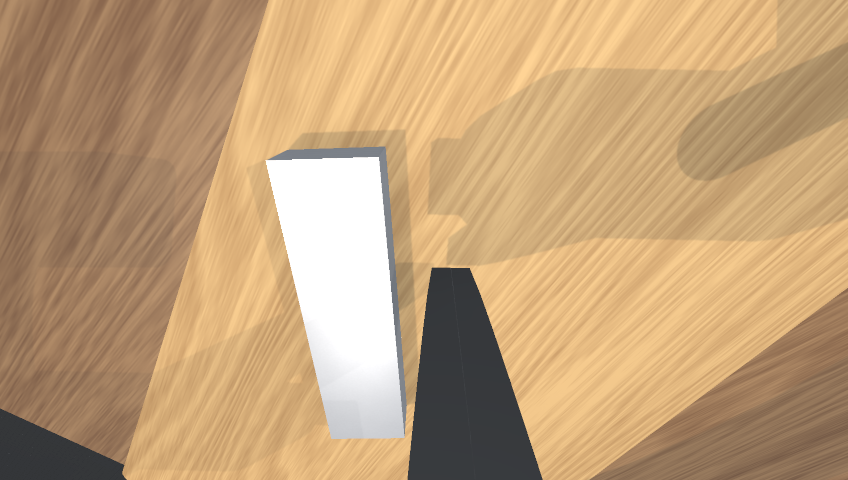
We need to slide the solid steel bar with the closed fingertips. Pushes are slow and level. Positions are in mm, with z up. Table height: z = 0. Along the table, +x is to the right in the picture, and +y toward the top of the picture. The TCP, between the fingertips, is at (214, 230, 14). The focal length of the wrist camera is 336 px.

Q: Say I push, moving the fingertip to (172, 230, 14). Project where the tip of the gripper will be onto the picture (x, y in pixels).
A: (344, 277)

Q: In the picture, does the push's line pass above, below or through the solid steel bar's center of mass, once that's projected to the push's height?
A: Above it

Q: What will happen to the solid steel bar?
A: It slides, and turns counterclockwise by about 20° (seen from above).
